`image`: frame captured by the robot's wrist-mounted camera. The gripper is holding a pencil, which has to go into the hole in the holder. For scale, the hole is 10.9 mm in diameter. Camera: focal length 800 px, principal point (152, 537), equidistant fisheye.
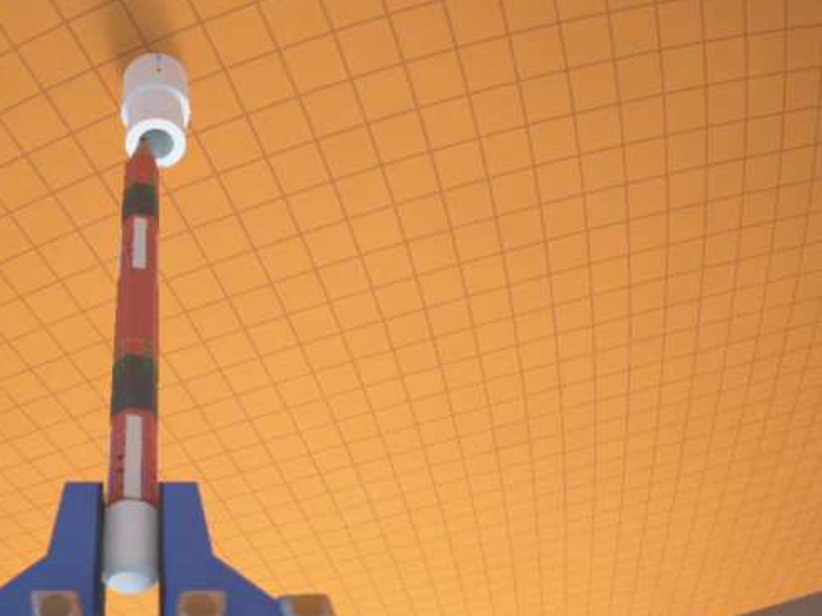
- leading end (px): (143, 138)
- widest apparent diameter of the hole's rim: 36 px
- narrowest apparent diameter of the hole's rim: 30 px
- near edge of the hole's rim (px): (155, 128)
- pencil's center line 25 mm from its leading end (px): (141, 187)
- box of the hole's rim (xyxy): [137, 128, 173, 159]
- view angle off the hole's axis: 29°
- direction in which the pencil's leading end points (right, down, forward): [0.01, -0.84, 0.54]
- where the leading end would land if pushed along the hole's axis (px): (144, 99)

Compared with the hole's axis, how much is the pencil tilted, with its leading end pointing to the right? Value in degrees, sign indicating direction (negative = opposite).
0

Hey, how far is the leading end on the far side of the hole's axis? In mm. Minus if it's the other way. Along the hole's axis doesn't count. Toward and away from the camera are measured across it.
-15.4

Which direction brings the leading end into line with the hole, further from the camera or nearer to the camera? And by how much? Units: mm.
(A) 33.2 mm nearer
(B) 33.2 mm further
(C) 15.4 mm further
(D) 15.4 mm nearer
C
